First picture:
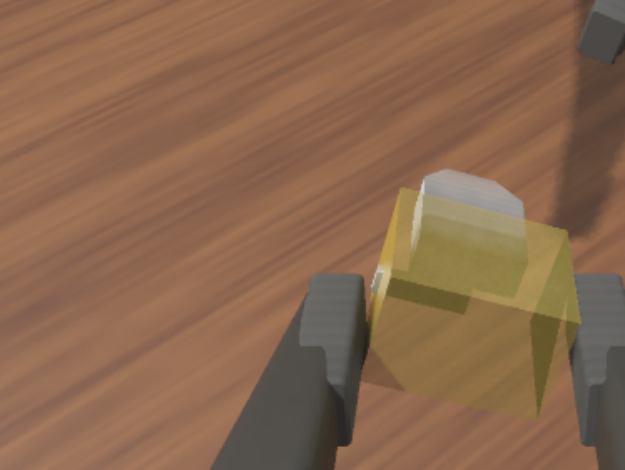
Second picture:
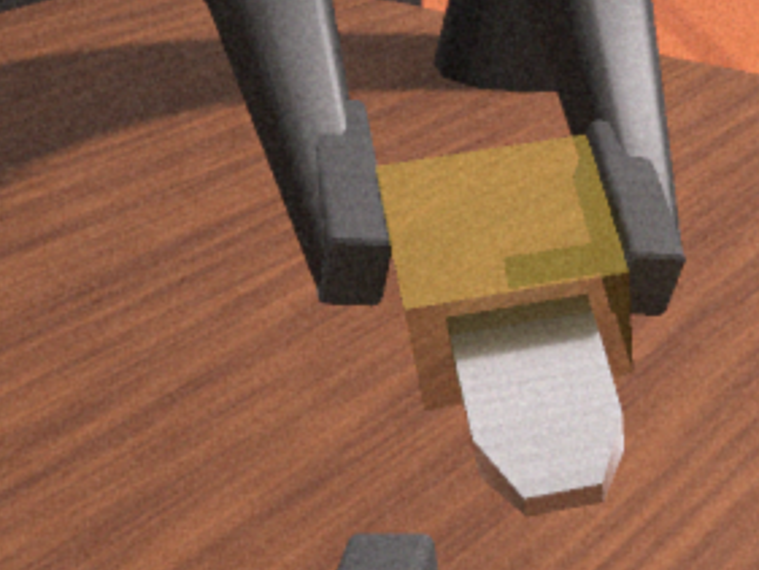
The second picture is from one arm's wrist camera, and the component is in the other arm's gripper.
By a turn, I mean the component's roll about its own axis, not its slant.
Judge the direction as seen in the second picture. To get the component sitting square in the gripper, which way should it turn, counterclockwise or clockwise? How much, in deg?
clockwise, 16.5°

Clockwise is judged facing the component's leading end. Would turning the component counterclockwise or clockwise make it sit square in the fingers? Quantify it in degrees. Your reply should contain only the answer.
clockwise, 16.5°

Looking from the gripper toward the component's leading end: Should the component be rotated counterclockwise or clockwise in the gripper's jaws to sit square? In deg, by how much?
counterclockwise, 16.5°
